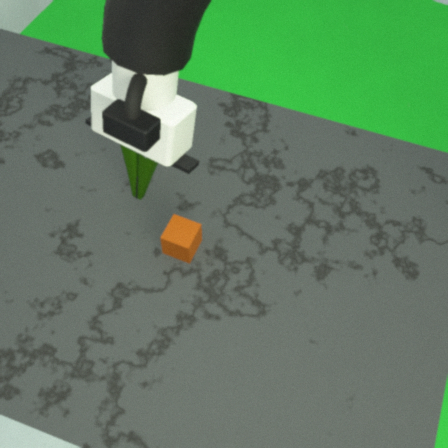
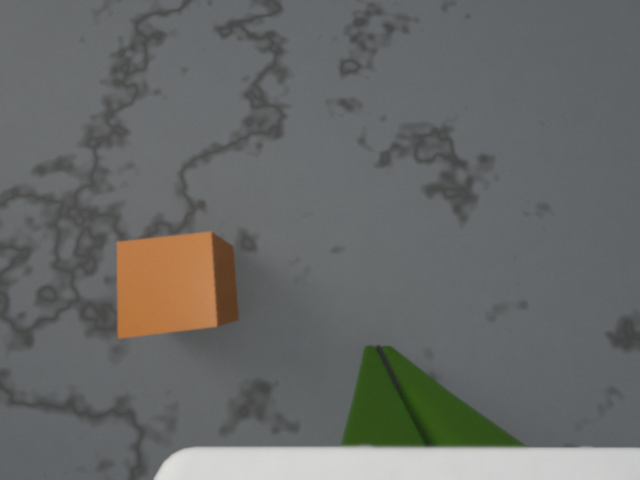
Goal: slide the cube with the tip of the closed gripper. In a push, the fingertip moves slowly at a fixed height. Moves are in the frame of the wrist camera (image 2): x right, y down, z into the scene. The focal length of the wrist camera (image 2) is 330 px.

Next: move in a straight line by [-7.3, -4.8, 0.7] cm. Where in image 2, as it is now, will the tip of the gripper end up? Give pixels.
[194, 229]

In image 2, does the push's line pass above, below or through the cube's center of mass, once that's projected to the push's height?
Above it

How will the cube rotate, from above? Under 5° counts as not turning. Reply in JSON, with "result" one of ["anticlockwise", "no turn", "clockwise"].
{"result": "anticlockwise"}

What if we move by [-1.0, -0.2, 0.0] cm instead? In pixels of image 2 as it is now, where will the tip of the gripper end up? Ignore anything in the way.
[352, 348]

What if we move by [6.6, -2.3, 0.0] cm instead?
[551, 294]
